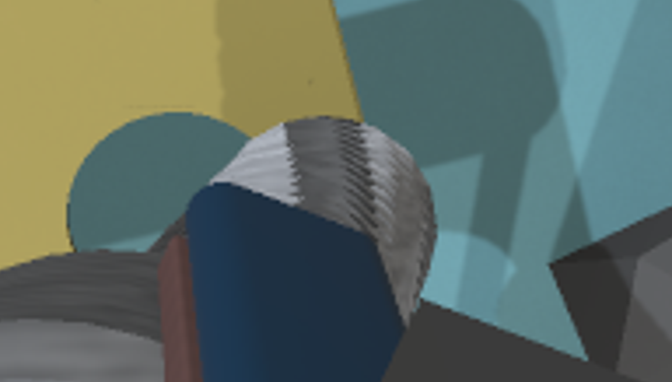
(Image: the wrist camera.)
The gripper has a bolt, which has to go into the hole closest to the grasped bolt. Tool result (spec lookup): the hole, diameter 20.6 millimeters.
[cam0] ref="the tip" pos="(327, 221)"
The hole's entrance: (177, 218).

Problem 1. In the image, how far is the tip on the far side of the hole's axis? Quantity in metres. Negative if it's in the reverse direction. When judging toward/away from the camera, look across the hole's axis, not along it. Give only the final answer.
-0.001
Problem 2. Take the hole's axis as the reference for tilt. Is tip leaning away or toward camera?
away
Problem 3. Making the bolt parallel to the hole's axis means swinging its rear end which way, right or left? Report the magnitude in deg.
Right, 10 degrees
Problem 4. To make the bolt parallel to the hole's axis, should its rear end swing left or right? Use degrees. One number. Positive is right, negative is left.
10
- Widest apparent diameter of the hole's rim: 223 px
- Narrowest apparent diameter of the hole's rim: 208 px
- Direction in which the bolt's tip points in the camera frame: [0.23, -0.12, 0.96]
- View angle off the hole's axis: 20 degrees
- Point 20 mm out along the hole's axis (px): (174, 302)
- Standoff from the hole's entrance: 0.005 m
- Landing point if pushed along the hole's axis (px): (323, 201)
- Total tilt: 13 degrees
